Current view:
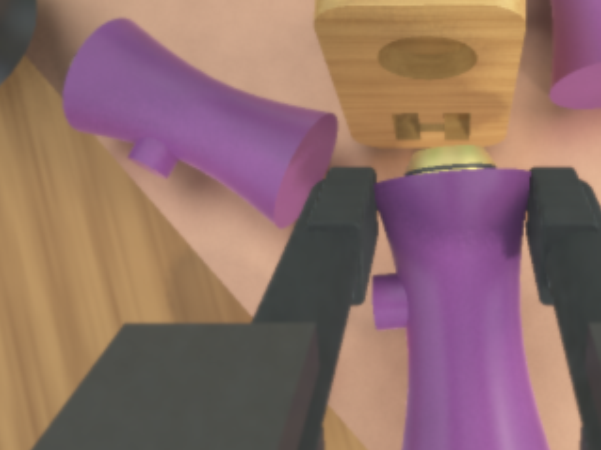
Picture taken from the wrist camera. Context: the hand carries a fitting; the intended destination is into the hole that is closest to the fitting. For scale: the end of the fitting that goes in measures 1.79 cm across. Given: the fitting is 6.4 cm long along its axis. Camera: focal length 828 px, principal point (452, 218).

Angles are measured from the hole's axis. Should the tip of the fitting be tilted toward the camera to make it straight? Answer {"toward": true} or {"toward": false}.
{"toward": false}

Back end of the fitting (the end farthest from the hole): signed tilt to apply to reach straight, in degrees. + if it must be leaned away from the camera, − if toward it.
-10.2°

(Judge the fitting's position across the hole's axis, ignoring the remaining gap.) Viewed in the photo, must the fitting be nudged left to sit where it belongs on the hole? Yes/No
Yes

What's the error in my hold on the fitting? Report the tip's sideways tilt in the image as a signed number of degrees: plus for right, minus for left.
-4.9°

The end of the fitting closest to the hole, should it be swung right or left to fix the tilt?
It should be swung right.

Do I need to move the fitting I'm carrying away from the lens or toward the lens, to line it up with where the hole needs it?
I need to move it away from the lens.

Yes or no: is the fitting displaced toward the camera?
Yes
